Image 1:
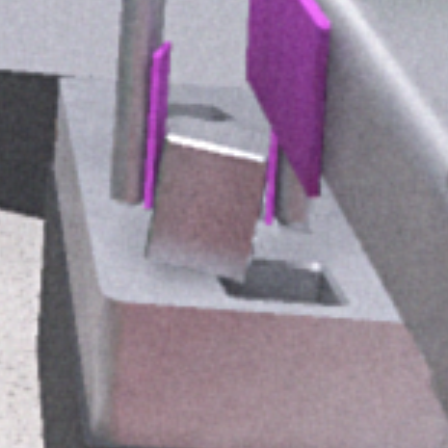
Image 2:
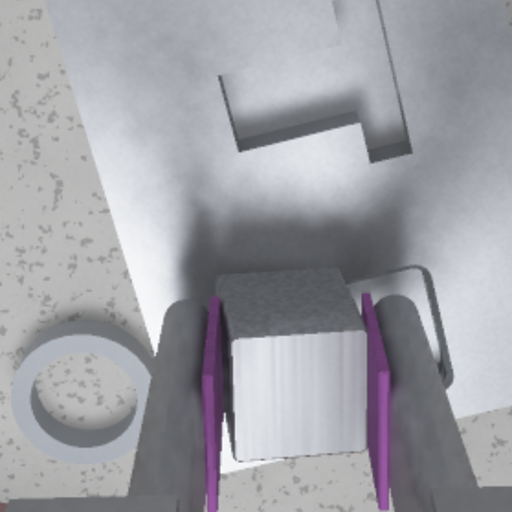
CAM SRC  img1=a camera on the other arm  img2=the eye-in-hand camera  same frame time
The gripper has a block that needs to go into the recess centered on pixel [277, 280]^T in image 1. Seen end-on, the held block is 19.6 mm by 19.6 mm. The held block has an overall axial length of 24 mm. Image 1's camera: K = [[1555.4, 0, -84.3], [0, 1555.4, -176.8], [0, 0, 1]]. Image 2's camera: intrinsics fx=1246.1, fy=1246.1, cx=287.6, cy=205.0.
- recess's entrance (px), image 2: [372, 342]
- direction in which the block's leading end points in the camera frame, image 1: [-0.16, 0.98, 0.08]
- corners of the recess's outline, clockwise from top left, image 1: [213, 257], [321, 265], [346, 305], [230, 296]
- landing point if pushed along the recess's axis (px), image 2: [278, 325]
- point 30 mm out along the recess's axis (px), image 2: [394, 437]
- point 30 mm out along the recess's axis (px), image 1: [289, 122]
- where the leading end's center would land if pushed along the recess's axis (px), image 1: [198, 262]
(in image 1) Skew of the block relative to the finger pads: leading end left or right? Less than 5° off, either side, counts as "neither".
left
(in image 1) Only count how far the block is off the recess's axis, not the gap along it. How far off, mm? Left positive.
14.7 mm
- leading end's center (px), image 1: [199, 256]
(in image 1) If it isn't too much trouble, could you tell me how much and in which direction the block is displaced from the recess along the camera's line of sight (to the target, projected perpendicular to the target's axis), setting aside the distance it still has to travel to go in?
4.3 mm away from the camera
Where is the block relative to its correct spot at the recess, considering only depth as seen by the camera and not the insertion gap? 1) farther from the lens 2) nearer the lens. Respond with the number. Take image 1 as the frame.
1
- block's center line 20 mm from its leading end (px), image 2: [296, 384]
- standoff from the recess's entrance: 1.2 mm
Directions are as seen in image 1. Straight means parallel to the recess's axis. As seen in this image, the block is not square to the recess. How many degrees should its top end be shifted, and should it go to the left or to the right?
6 degrees, to the left
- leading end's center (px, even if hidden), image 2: [278, 328]
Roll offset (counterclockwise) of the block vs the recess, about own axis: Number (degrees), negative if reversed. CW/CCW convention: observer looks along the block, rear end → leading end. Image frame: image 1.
-13
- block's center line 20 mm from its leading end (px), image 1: [217, 155]
